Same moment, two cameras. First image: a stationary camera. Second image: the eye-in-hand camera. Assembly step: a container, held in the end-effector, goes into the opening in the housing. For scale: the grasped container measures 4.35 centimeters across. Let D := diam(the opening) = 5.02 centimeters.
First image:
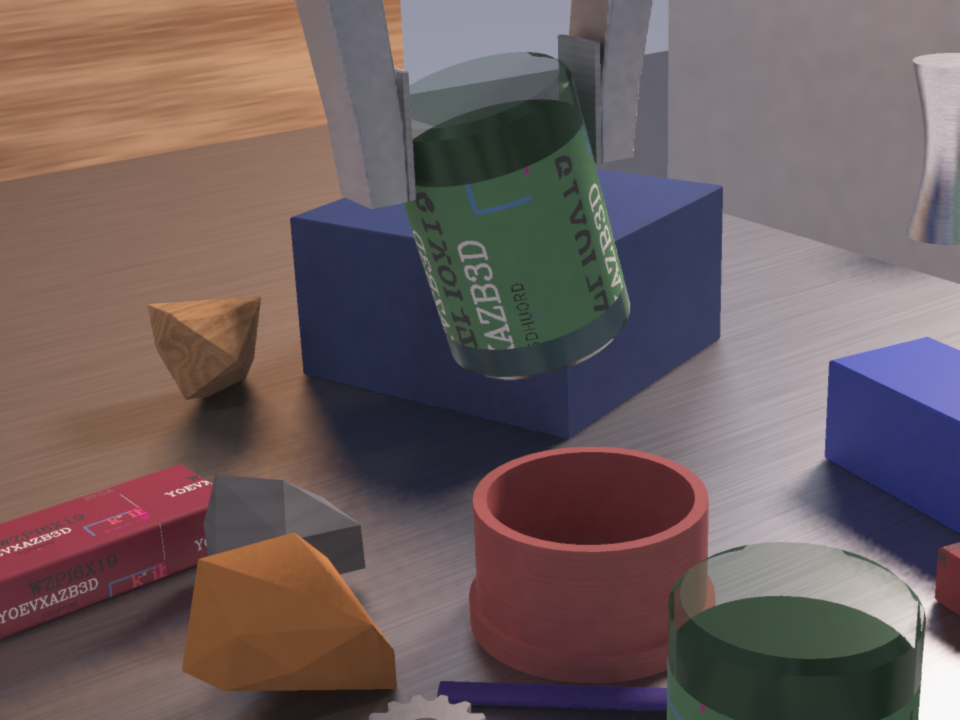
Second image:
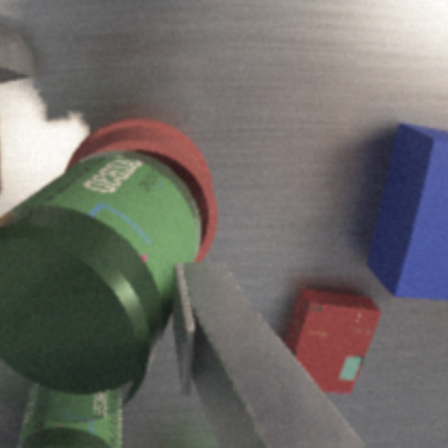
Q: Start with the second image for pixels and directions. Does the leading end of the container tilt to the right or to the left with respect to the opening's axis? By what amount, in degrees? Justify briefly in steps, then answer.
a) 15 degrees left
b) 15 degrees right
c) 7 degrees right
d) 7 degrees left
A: Leading end at (124, 224)
50 mm back along its center line: (58, 307)
If it were straight, that would be at (123, 311)
The difference has a component of 65.6 px to the left
At about 4.94 px/mm, that's 65.6 / 4.94 = 13.3 mm
Its back end leans asin(13.3 / 50) = 15° that way, so its leading end points to the right
Final answer: b
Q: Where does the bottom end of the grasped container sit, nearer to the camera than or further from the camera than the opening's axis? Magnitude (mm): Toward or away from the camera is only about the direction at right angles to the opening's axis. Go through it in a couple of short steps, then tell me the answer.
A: The second image: leading end at (124, 224), opening at (137, 219)
The first image: leading end at (541, 333), opening at (590, 495)
Let g be the gap along the axis, d the offset away from the second image's camera, and s the offset to the right in the second image
s ≈ -4.1 mm
In the second image it looks 1.2 mm out along the axis: 0.34 g + 0.94 d + 0.03 s = 1.2
In the first image it looks 38.4 mm out along the axis: 0.9 g - 0.36 d + 0.27 s = 38.4
Solving: g = 38.8 mm, d = -12.6 mm
Final answer: 12.6 mm nearer
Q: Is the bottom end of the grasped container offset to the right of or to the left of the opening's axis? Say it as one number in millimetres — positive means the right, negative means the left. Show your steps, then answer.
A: Leading end at (124, 224), opening at (137, 219)
Gap along the axis ≈ 39.0 mm
Pushed straight in, it lands at (125, 185)
Its miss has a component of 11.8 px to the left
Scale that way ≈ 2.89 px/mm
Offset = 11.8 / 2.89 = 4.1 mm
Final answer: -4.1
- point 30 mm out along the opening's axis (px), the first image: (588, 380)
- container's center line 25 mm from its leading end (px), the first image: (515, 240)
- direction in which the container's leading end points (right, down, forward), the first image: [0.26, 0.84, 0.48]
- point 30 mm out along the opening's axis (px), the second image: (139, 253)
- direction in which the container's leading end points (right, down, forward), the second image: [0.26, -0.38, 0.88]
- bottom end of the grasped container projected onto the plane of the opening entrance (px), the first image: (545, 481)
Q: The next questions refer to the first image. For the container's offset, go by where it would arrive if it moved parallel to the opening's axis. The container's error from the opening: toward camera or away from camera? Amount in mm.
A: Away from camera, 7.9 mm.
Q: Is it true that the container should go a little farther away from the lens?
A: No
